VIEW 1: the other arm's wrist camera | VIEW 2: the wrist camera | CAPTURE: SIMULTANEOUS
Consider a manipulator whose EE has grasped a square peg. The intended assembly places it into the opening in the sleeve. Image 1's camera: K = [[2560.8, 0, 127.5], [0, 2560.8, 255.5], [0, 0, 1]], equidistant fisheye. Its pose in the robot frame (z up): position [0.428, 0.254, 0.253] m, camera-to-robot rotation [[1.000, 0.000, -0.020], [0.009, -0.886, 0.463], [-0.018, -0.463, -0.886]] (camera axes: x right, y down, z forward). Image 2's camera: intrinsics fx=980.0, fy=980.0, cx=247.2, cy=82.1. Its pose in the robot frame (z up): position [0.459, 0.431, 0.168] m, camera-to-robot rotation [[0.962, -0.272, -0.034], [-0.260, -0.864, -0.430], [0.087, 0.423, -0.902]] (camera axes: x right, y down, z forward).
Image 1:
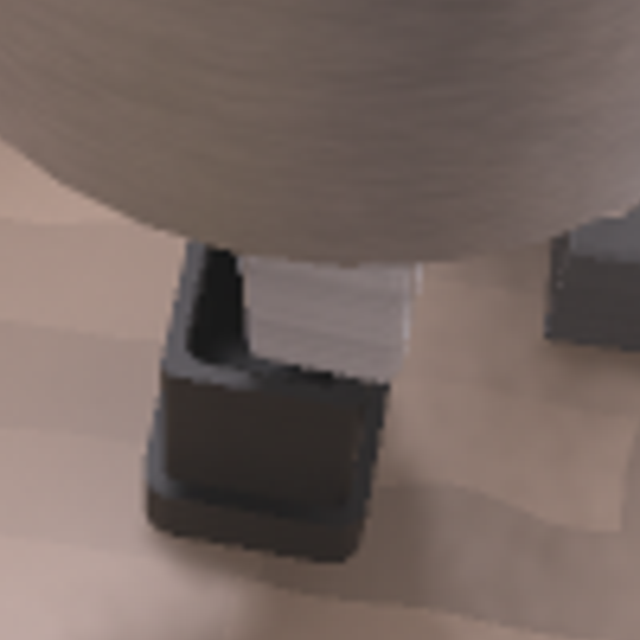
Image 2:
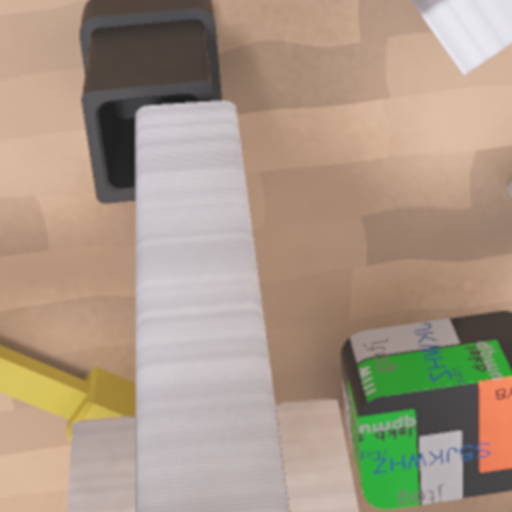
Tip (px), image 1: (337, 296)
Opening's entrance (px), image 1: (279, 299)
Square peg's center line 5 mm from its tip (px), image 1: (338, 282)
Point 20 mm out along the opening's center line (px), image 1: (287, 197)
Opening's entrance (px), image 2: (152, 144)
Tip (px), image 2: (188, 142)
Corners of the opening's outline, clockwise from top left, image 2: (96, 104), (198, 94), (206, 181), (109, 191)
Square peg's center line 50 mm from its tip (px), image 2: (207, 436)
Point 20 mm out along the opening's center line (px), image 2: (152, 215)
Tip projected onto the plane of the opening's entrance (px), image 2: (187, 136)
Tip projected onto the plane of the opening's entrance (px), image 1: (336, 304)

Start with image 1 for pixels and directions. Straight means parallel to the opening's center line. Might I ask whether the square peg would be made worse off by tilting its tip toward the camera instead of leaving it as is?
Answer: No

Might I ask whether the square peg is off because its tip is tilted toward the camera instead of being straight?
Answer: No

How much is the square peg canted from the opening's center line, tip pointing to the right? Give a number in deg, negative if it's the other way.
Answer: 1

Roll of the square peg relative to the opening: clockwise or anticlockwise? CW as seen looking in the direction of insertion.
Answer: Clockwise
